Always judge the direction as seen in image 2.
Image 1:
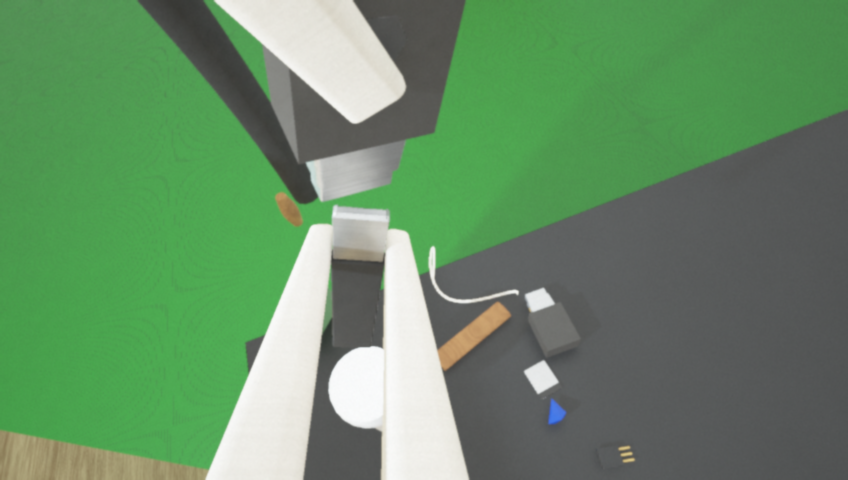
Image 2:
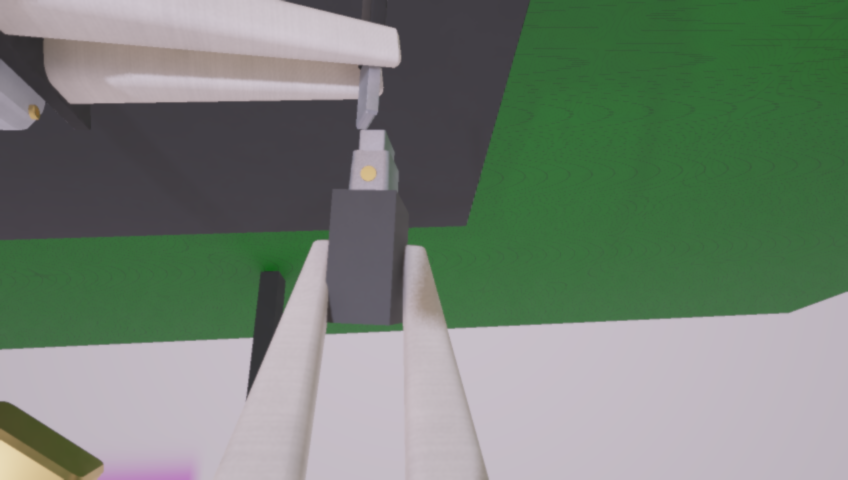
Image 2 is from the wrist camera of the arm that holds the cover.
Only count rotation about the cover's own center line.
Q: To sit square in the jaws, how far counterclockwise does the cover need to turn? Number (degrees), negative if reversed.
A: -12
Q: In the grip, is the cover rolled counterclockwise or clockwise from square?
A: Counterclockwise
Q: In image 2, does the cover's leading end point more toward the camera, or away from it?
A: Away
